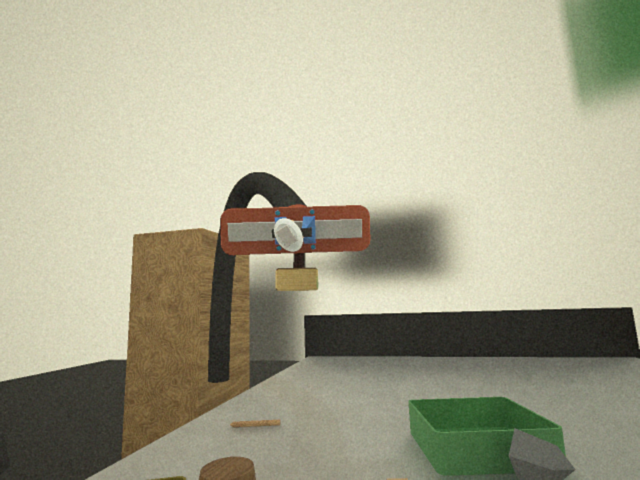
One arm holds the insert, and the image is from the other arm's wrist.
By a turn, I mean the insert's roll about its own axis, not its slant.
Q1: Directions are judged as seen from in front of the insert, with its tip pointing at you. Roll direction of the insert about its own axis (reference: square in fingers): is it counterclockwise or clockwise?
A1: Counterclockwise
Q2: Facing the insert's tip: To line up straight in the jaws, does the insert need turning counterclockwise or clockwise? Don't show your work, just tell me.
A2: Clockwise
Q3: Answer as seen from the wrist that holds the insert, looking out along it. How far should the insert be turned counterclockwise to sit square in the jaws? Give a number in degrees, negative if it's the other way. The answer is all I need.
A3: 30
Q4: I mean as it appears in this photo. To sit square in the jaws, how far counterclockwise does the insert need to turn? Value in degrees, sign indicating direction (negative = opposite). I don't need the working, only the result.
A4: -30
